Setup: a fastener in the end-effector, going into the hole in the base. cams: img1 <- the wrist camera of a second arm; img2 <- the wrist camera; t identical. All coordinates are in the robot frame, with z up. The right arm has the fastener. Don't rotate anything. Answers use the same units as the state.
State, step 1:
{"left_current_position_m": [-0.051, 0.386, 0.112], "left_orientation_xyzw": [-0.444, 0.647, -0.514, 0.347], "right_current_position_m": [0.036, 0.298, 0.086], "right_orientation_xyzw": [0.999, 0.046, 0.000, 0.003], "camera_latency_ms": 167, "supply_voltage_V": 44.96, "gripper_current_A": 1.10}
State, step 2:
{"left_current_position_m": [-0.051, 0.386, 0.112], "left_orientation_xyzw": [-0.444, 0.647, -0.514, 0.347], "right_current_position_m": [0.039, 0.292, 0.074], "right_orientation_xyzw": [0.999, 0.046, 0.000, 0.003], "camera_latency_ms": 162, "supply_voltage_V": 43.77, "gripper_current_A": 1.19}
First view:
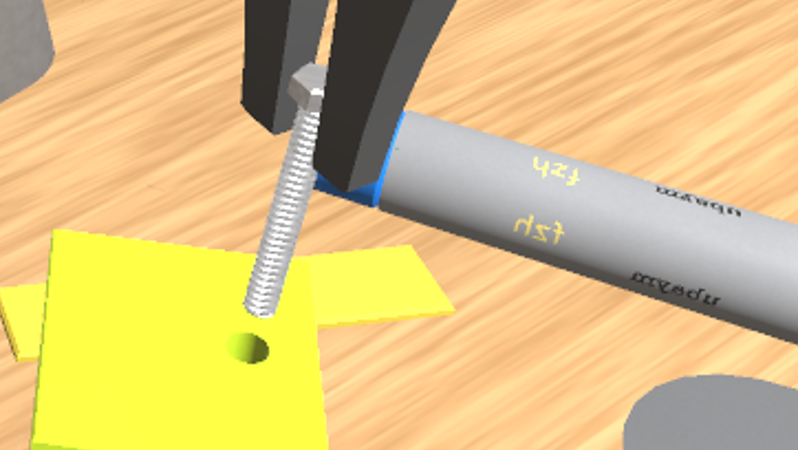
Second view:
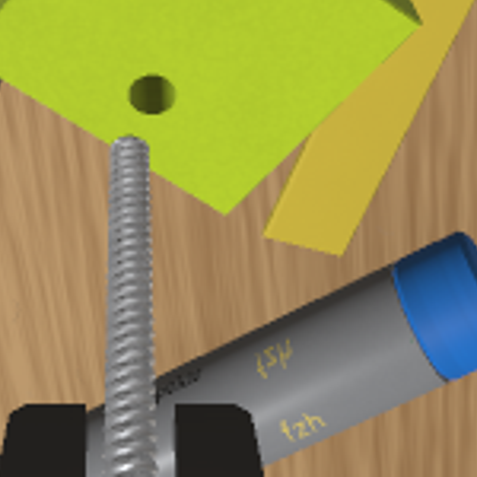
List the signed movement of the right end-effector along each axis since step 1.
[0.003, -0.006, -0.012]

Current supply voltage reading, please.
43.77 V
